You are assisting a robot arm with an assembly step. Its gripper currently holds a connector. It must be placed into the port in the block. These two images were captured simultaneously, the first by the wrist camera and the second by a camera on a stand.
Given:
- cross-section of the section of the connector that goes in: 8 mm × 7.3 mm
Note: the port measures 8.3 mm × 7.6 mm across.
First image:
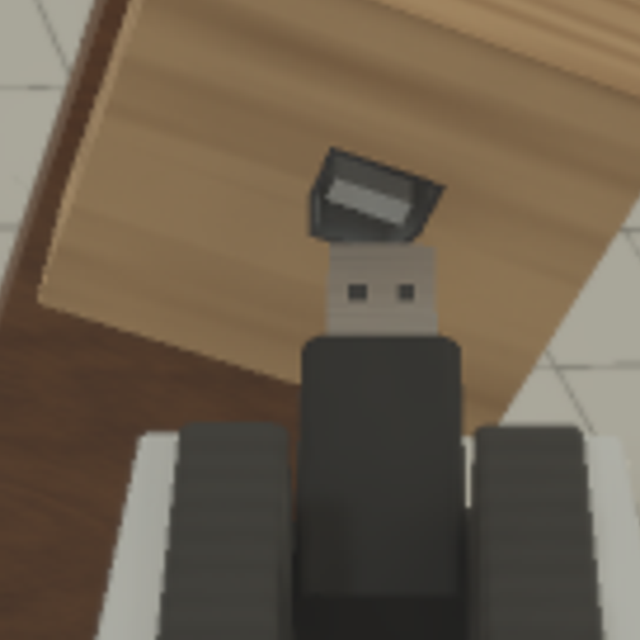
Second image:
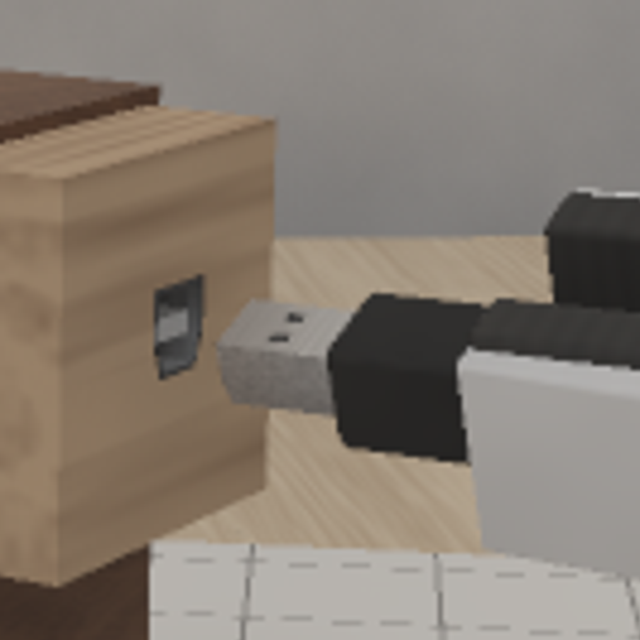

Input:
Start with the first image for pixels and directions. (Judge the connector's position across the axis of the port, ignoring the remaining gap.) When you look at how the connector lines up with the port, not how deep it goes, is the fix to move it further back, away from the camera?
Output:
No

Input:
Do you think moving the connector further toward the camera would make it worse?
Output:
No

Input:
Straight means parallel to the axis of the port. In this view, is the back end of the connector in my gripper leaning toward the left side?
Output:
No

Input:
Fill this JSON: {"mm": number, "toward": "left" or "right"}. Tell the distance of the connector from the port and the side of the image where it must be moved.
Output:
{"mm": 1.4, "toward": "left"}

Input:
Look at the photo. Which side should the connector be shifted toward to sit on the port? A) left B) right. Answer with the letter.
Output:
A

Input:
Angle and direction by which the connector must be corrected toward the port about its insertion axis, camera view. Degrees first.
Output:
21° clockwise

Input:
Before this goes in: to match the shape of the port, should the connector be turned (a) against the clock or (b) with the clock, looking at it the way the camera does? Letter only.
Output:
b
